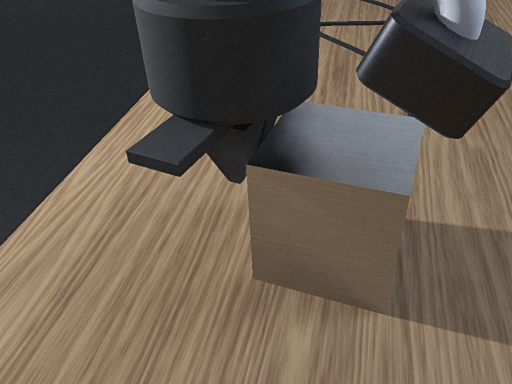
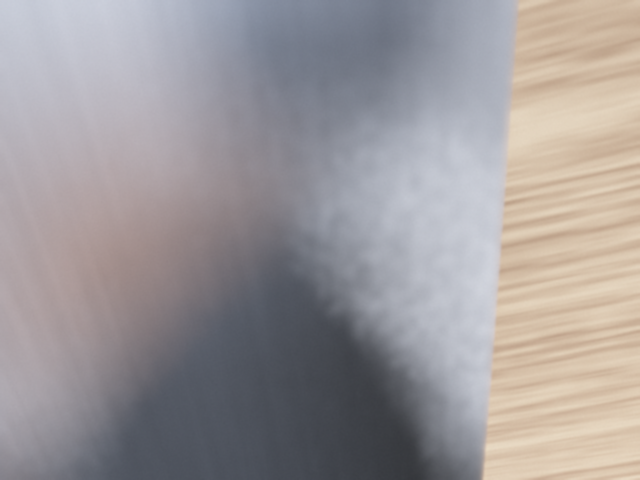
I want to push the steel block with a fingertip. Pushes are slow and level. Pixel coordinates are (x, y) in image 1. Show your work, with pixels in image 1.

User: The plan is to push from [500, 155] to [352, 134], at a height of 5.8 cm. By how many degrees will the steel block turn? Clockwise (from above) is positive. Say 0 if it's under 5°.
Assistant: Center of mass: [336, 201]
Looking along the push, its line passes 2.4 cm right of the center of mass.
Pushing on the right turns it counterclockwise.
Answer: -32
